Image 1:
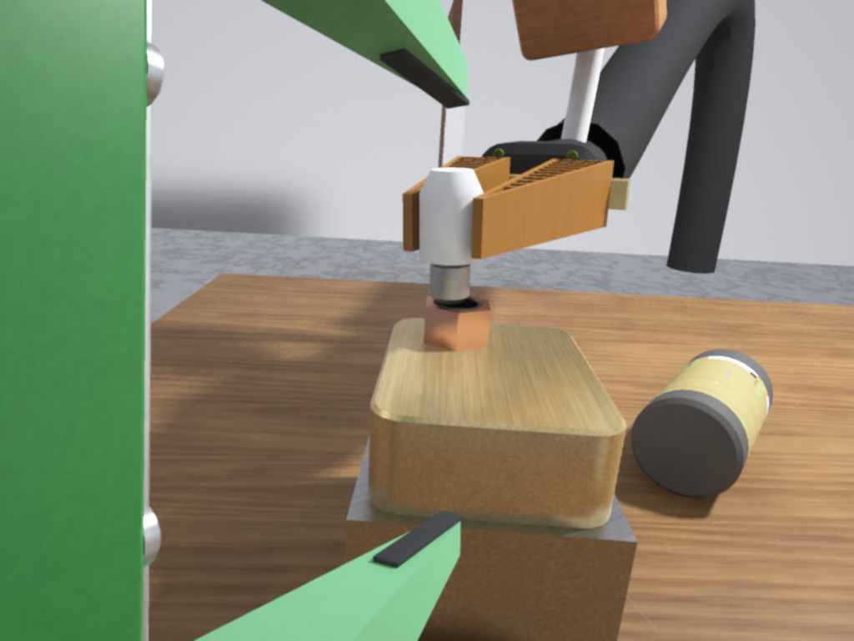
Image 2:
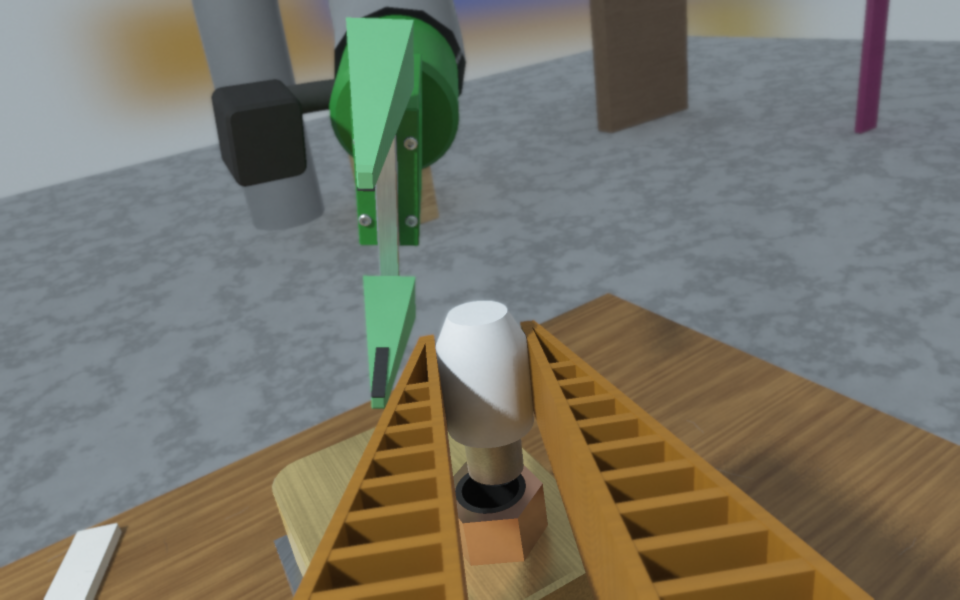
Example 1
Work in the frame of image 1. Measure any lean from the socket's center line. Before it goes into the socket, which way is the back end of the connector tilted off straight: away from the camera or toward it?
The back end is tilted 2° toward the camera.
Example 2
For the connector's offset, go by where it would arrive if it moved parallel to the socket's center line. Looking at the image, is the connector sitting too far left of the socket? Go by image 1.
Yes
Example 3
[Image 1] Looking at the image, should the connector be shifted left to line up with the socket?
No
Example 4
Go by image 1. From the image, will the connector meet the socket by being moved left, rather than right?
No
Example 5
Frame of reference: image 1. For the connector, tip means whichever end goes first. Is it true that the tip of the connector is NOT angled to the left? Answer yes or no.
yes
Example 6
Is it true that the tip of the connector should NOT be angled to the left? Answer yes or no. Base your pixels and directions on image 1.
no
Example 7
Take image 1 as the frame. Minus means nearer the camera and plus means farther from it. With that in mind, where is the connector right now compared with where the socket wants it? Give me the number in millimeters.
-1.9 mm
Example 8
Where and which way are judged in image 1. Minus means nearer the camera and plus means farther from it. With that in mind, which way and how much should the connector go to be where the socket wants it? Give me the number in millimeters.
+1.9 mm
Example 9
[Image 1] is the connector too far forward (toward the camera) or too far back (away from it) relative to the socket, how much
too far forward, 1.9 mm
